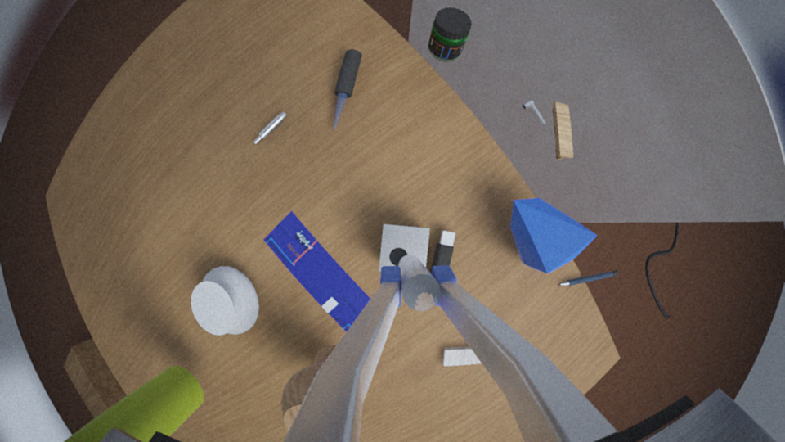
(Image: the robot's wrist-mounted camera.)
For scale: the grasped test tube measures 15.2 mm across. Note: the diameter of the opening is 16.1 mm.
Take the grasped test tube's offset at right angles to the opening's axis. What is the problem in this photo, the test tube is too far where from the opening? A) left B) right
B
